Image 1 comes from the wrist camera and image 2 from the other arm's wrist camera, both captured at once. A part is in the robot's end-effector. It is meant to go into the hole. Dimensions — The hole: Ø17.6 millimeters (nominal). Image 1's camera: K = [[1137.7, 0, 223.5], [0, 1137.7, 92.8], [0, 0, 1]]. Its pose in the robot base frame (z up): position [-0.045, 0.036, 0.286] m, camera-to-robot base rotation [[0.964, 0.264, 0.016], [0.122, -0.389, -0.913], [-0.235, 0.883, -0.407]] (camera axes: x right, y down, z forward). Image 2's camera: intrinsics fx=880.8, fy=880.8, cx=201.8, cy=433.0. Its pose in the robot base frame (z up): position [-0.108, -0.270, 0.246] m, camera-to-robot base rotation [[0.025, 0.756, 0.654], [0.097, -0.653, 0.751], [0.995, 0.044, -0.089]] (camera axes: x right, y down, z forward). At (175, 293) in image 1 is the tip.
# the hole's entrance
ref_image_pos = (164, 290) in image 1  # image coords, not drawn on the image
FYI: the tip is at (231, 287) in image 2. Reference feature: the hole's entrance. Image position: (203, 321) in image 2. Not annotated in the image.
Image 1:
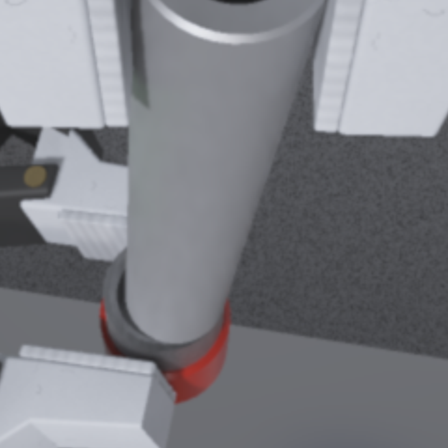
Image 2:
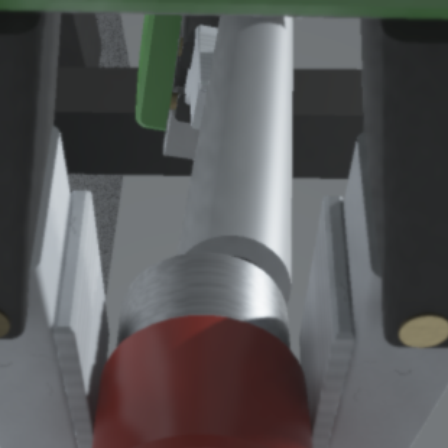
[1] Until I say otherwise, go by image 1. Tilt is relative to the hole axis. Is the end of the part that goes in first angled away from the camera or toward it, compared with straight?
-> away

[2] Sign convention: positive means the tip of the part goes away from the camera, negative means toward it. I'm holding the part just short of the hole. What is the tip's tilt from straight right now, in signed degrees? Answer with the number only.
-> 5

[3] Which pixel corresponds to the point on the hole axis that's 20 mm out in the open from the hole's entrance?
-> (162, 250)

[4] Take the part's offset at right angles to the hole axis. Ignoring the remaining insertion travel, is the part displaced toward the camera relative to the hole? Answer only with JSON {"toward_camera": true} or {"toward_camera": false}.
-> {"toward_camera": true}

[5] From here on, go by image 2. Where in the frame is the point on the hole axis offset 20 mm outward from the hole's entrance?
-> (204, 234)

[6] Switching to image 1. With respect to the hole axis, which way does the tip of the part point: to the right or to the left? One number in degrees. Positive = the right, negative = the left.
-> -3

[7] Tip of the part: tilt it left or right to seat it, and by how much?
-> Right by 3°

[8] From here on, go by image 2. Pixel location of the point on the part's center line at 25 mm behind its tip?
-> (239, 202)

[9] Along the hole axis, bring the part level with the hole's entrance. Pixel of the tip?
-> (232, 339)

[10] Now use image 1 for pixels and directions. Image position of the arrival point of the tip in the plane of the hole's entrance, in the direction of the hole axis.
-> (175, 314)

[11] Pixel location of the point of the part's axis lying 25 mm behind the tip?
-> (182, 251)

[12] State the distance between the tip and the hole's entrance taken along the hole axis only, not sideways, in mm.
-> 11

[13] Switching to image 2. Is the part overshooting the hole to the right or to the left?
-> right

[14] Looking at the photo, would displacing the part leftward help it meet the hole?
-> Yes
